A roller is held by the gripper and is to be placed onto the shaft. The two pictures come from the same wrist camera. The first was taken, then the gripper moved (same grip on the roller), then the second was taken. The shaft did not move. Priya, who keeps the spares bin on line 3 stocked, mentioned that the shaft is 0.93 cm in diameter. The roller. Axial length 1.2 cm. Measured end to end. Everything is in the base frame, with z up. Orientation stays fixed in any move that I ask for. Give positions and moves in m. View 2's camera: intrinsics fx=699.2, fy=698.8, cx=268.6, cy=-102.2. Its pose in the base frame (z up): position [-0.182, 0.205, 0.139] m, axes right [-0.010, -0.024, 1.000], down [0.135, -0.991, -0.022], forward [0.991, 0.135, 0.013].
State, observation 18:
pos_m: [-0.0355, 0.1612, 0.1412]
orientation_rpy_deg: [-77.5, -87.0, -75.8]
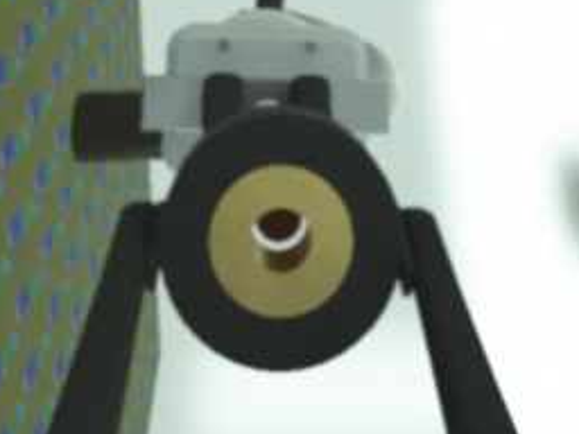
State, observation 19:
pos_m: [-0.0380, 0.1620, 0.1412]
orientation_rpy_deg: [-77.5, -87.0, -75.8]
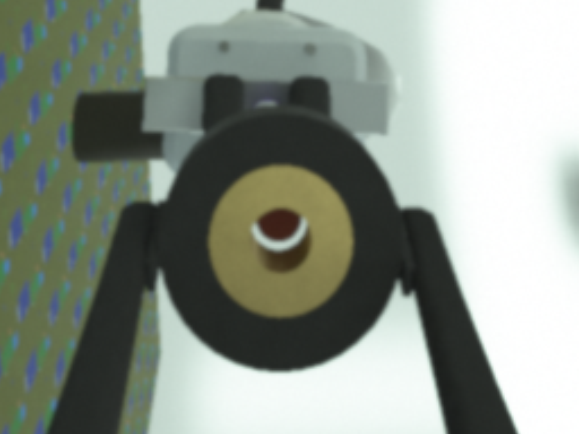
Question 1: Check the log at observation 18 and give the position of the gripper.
[-0.0355, 0.1612, 0.1412]

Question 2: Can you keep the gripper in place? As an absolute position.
[-0.0380, 0.1620, 0.1412]
